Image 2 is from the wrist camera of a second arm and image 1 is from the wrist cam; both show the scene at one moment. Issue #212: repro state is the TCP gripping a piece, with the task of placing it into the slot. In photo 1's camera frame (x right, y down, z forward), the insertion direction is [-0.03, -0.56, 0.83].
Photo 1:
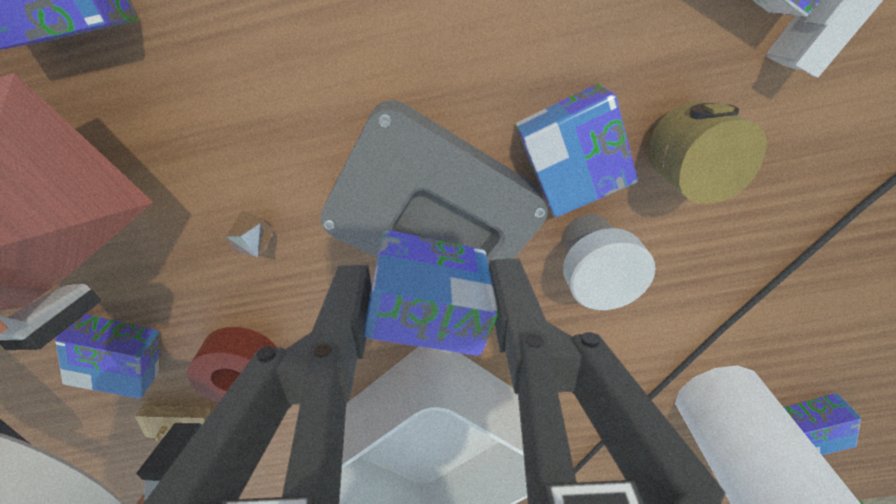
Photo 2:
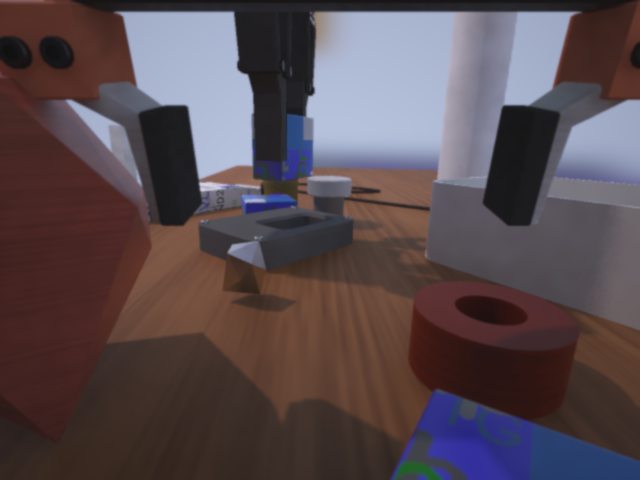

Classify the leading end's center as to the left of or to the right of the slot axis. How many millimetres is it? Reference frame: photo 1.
Left, 8 mm
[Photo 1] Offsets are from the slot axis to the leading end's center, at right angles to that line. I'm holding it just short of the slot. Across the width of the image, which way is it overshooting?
To the left.
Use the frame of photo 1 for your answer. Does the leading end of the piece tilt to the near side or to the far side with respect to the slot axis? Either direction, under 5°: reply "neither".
neither
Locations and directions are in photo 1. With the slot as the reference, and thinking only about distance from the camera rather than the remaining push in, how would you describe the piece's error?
Closer to the camera than the target
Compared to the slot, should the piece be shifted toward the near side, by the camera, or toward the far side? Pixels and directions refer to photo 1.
Toward the far side, 6 mm.
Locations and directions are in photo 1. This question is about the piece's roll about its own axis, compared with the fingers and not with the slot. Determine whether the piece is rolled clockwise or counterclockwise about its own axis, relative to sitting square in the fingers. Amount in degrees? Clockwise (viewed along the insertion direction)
Clockwise, 16°
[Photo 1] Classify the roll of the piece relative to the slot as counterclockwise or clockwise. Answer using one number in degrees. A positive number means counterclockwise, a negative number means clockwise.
18
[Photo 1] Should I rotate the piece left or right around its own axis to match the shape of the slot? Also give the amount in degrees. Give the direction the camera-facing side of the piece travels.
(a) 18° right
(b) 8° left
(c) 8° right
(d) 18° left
a
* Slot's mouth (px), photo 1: [447, 235]
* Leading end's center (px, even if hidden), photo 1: [429, 261]
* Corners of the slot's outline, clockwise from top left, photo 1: [417, 188], [505, 236], [472, 277], [387, 235]
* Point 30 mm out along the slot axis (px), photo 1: [449, 274]
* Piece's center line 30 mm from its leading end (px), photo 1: [430, 312]
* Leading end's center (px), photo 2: [284, 177]
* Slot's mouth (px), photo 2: [295, 220]
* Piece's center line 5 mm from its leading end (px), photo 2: [284, 169]
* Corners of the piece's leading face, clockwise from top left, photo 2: [252, 179], [286, 174], [312, 176], [282, 181]
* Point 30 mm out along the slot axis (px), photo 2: [296, 174]
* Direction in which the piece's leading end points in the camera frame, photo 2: [-0.02, 0.96, 0.26]
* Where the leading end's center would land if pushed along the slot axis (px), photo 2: [284, 222]
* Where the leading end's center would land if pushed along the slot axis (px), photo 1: [429, 225]
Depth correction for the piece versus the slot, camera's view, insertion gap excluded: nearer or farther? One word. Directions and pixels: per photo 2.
farther
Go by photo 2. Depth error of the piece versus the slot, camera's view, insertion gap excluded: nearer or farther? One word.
nearer
